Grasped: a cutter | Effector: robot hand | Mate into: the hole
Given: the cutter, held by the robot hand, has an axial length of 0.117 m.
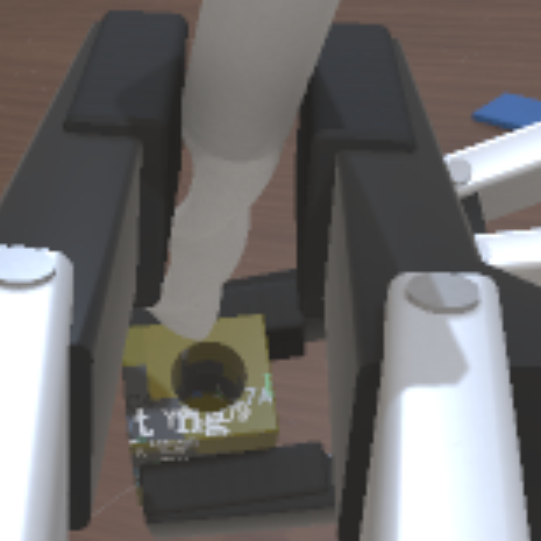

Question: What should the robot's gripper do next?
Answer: Swing the cutter's tail end 6° to the left and 3° away from the viewer, pivoting on its leading end. Shift the cutter 5 mm to the right and 3 mm toward the viewer. Then slide it straight in.
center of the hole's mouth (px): (208, 376)
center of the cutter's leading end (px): (176, 312)
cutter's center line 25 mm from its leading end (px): (194, 252)
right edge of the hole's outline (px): (247, 376)
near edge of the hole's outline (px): (209, 412)
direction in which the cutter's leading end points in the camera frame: [-0.08, 0.55, 0.83]
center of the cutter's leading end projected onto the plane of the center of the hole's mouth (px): (177, 360)
